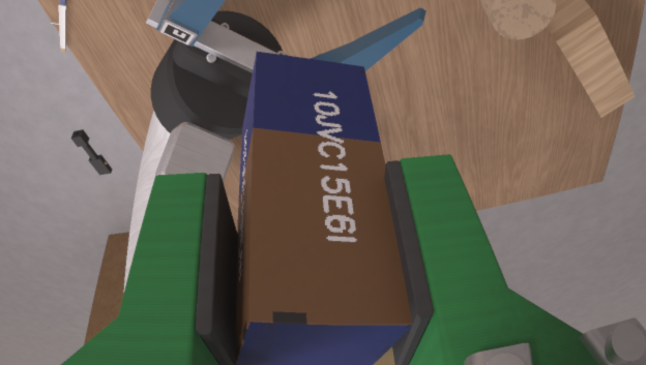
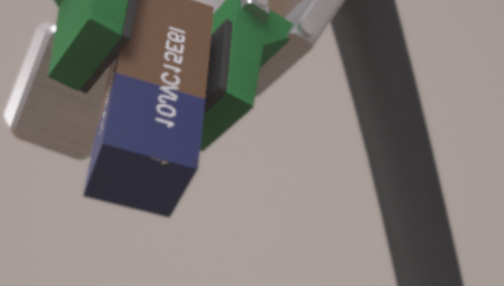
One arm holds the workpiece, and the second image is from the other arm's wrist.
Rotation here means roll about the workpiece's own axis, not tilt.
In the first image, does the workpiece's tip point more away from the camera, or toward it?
away
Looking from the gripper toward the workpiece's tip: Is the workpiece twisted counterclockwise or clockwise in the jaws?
clockwise
